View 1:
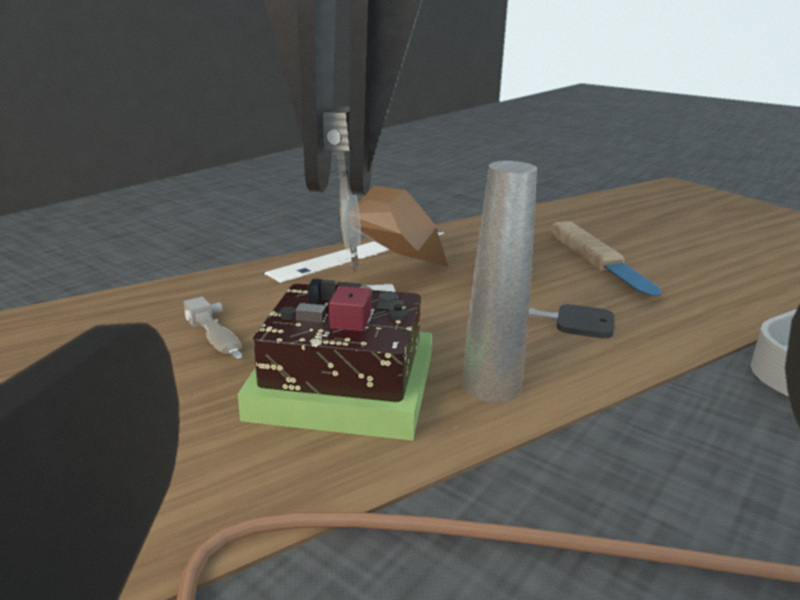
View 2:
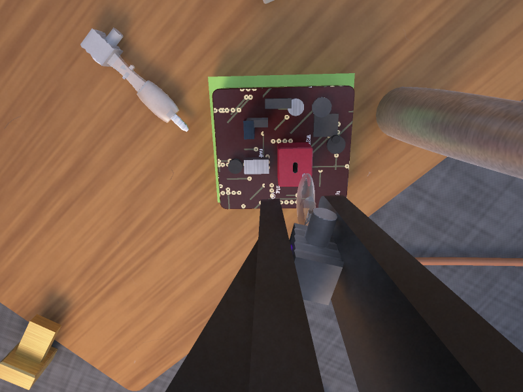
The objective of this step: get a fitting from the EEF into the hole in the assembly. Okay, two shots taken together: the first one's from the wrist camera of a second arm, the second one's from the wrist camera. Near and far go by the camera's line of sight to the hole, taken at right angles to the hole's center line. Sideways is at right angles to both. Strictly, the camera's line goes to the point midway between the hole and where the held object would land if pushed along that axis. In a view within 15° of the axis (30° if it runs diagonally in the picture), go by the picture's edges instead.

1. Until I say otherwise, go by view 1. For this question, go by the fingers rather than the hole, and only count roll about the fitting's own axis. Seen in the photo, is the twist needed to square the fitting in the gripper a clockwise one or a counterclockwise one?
It's a counterclockwise twist.

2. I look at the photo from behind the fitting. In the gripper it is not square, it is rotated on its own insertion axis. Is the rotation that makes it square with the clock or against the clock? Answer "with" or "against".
against

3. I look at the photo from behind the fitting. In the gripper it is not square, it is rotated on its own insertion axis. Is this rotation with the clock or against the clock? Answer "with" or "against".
with

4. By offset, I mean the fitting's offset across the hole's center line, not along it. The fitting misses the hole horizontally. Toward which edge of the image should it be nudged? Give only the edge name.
left

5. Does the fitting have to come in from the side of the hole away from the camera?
No

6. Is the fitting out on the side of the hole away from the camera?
No

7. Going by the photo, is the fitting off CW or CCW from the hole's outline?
It's off 13° CW.

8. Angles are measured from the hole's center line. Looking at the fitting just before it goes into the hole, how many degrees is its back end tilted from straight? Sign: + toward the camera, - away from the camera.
+2°

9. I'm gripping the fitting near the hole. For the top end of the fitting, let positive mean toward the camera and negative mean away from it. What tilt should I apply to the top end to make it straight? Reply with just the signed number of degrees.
-2

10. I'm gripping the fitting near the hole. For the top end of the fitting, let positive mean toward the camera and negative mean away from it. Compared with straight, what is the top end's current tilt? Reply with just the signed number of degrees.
2

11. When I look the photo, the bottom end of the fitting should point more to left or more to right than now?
left
